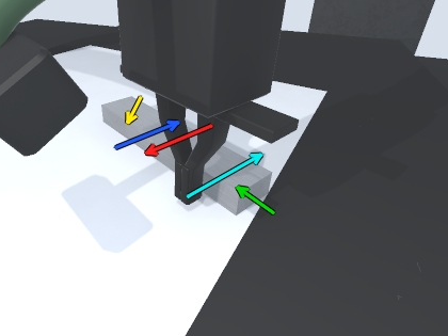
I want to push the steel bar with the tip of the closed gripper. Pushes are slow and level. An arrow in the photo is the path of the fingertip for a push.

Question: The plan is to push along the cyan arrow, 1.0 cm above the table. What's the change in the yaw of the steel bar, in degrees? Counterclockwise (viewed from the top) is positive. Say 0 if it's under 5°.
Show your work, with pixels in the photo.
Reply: The push goes from (188, 196) to (260, 154).
In the photo, it goes mostly right.
The center of mass is at (171, 142).
The push's line passes below the center of mass.
Pushing right, below the center of mass, turns it counterclockwise.
Answer: 34
